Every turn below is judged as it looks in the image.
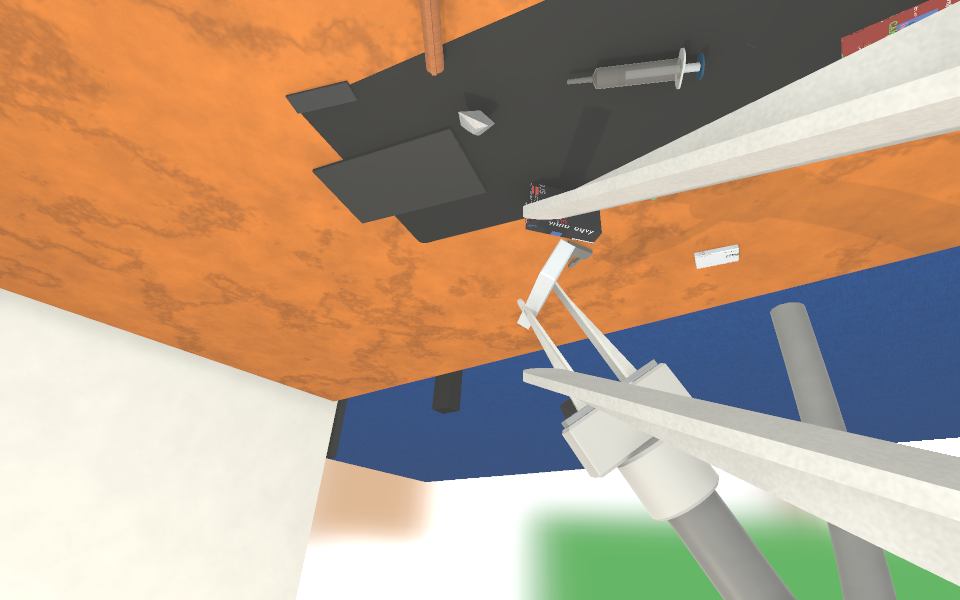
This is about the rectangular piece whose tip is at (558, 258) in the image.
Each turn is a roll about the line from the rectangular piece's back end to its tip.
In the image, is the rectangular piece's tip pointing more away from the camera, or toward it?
Toward

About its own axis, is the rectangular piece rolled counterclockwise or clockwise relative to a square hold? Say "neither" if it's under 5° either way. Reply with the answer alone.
Counterclockwise

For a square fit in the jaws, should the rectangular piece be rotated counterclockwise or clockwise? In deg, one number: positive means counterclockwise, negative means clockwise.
-26
